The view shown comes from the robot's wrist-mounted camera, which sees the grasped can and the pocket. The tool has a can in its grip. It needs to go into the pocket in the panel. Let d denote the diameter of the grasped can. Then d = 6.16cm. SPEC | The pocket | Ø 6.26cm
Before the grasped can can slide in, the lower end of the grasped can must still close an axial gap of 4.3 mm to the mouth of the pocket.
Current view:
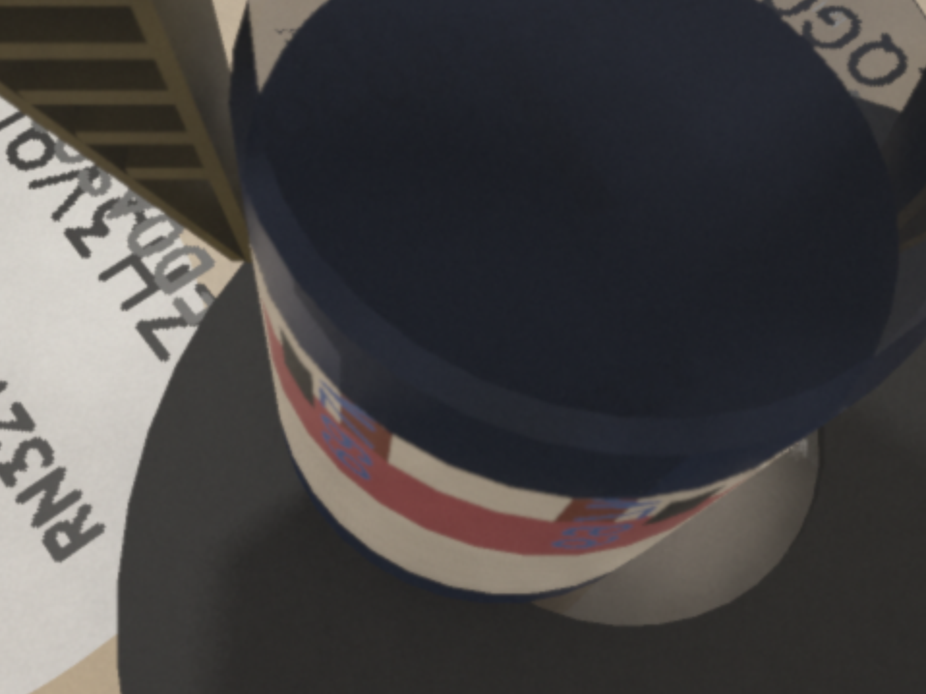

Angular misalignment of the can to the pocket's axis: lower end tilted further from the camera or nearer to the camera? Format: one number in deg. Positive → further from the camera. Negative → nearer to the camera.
+1
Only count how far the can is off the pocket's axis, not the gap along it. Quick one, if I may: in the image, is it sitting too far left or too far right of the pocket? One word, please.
left
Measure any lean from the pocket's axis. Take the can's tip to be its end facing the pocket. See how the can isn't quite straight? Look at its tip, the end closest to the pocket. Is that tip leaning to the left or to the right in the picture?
Left
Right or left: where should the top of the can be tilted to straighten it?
left
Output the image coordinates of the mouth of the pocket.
(614, 415)
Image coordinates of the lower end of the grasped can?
(491, 394)
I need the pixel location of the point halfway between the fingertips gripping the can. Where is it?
(556, 238)
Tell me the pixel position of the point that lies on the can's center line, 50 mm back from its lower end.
(565, 212)
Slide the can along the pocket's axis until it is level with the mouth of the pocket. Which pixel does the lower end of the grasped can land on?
(490, 405)
